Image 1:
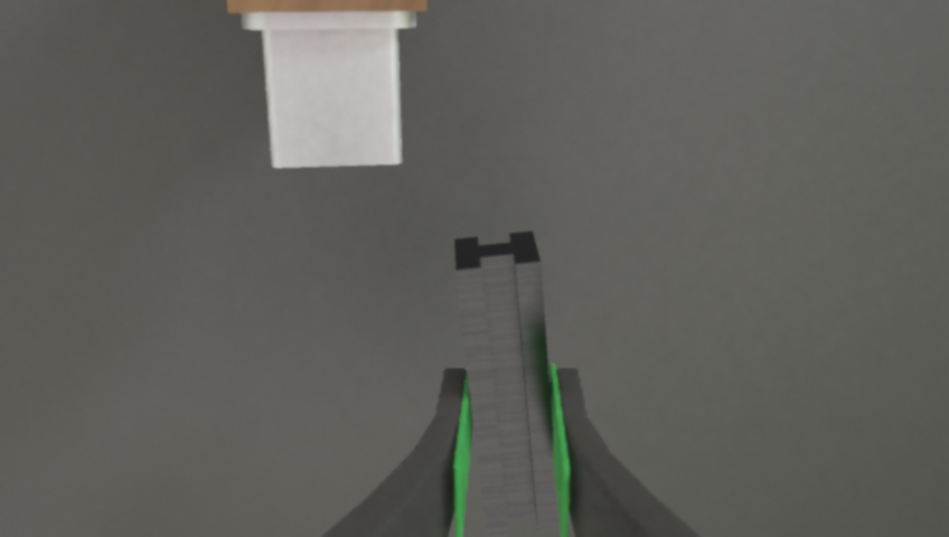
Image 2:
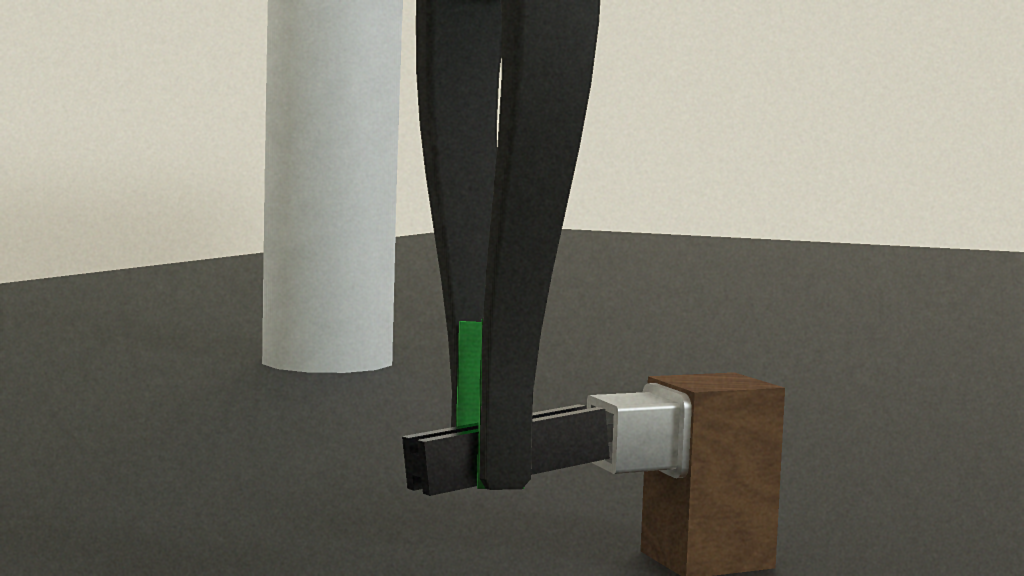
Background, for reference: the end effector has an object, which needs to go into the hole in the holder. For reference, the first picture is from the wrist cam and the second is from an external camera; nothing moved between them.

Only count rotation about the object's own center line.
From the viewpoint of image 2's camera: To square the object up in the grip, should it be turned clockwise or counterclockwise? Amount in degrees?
Counterclockwise, 4°
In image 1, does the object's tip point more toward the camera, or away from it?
Toward
